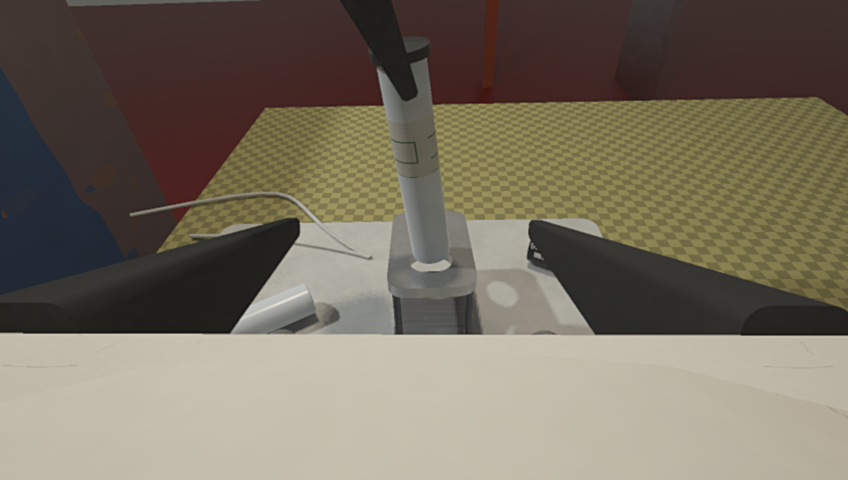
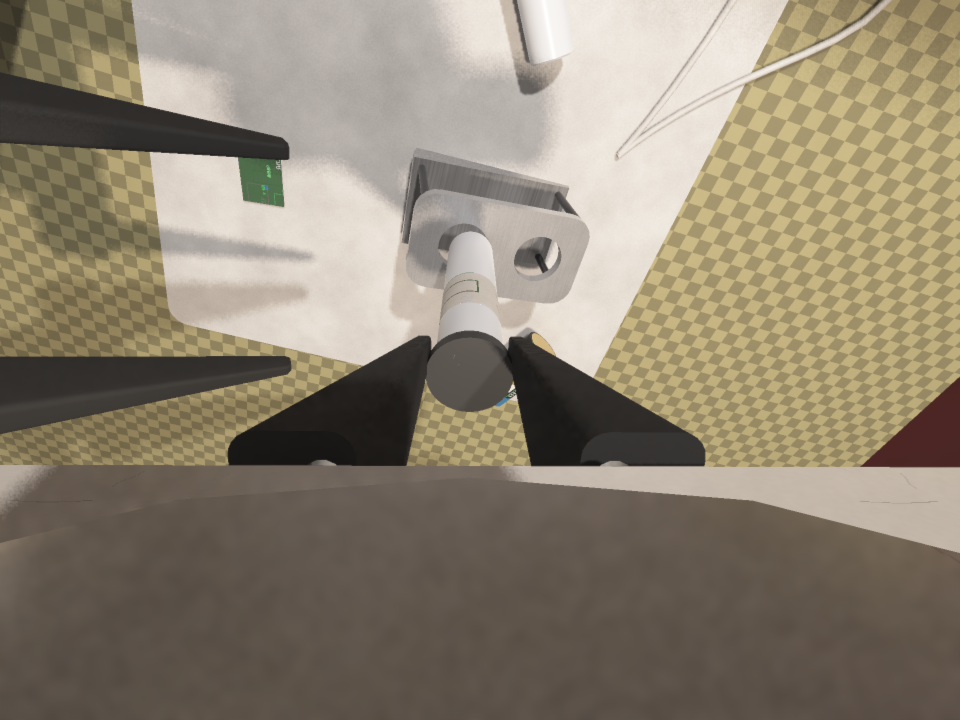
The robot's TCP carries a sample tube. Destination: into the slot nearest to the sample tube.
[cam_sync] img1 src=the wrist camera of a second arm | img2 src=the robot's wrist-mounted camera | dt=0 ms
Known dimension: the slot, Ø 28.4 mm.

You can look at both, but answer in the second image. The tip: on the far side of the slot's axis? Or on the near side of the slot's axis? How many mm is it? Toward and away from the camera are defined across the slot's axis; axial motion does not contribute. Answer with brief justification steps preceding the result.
The second image: tip at (470, 252), slot at (463, 247)
The first image: tip at (431, 252), slot at (430, 260)
Let g be the gap along the axis, d the offset away from the second image's camera, and s the offset to the right in the second image
s ≈ 3.3 mm
In the second image it looks 3.7 mm out along the axis: 0.43 g + 0.9 d - 0.01 s = 3.7
In the first image it looks 5.1 mm out along the axis: 0.84 g + 0.24 d + 0.49 s = 5.1
Solving: g = 3.4 mm, d = 2.5 mm
Final answer: 2.5 mm to the far side

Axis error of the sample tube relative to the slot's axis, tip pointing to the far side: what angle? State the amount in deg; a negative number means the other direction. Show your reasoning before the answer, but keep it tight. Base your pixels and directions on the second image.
Tip at (470, 252)
50 mm back along its center line: (470, 286)
If it were straight, that would be at (482, 297)
The difference has a component of 13.4 px to the near side
At about 1.81 px/mm, that's 13.4 / 1.81 = 7.4 mm
Its tail end leans asin(7.4 / 50) = 9° that way, so its tip points to the far side
Final answer: 9

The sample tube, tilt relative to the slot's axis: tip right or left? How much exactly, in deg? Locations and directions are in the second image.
5 degrees right
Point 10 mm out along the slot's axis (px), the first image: (430, 247)
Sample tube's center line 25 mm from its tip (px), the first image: (426, 222)
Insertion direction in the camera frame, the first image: [0.04, 0.86, 0.50]
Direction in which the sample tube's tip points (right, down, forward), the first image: [0.13, 0.78, 0.62]
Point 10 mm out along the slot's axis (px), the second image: (465, 255)
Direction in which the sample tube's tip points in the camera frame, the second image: [-0.01, -0.51, 0.86]
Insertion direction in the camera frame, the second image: [-0.13, -0.61, 0.78]
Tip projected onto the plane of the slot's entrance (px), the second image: (469, 250)
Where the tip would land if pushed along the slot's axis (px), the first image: (431, 256)

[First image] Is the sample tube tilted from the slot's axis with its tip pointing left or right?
Right
